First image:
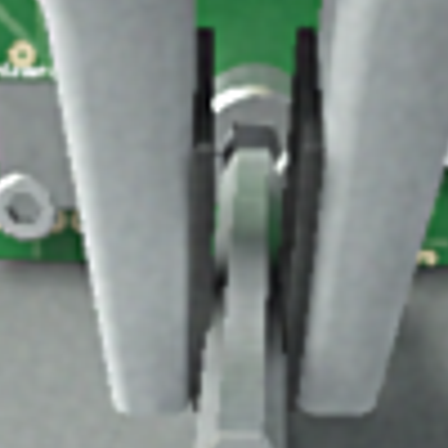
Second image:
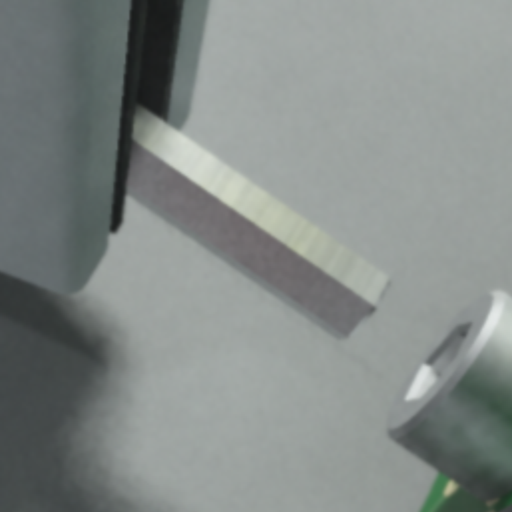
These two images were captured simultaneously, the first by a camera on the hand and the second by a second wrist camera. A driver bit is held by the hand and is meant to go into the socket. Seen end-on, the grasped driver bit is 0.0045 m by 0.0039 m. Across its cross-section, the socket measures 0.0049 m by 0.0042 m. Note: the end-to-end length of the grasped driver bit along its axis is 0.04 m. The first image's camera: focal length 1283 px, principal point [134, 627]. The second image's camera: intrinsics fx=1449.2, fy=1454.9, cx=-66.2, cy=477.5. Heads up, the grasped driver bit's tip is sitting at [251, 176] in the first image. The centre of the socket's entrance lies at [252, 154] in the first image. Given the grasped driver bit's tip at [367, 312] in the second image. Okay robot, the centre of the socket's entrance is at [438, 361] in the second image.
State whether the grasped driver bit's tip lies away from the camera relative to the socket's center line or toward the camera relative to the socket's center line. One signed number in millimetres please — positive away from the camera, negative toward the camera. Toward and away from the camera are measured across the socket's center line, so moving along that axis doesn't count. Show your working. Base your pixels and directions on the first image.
The first image: tip at [251, 176], socket at [252, 154]
The second image: tip at [367, 312], socket at [438, 361]
Let g be the gap along the axis, d the offset away from the first image's camera, and s the offset to the right in the first image
s ≈ 0.0 mm
In the first image it looks 1.5 mm out along the axis: 0.33 g + 0.94 d = 1.5
In the second image it looks 4.6 mm out along the axis: 0.98 g + 0.16 d - 0.14 s = 4.6
Solving: g = 4.7 mm, d = -0.1 mm
Answer: -0.1

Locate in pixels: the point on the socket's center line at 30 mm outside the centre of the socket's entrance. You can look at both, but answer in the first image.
[246, 333]

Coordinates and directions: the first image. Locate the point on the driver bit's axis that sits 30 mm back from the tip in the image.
[243, 368]

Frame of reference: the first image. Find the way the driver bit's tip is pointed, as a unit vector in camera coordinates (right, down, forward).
[0.09, -0.63, 0.77]

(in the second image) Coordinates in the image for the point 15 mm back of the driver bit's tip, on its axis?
[140, 155]

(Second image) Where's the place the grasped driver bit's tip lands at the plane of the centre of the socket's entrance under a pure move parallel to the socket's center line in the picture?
[439, 360]

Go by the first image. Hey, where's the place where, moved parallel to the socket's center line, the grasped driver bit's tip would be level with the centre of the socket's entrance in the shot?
[252, 153]
